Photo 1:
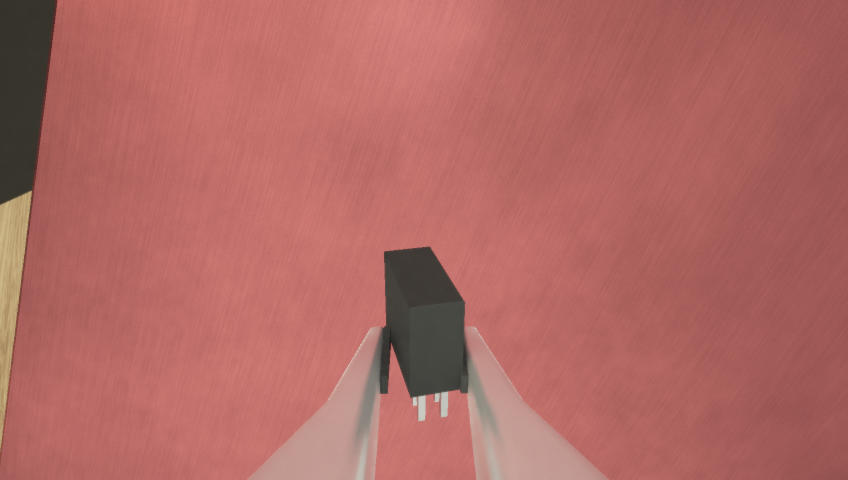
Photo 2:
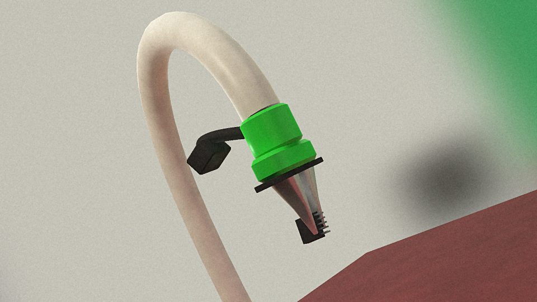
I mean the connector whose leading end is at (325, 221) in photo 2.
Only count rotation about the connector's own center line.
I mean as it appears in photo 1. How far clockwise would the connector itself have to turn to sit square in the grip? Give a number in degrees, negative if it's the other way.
14
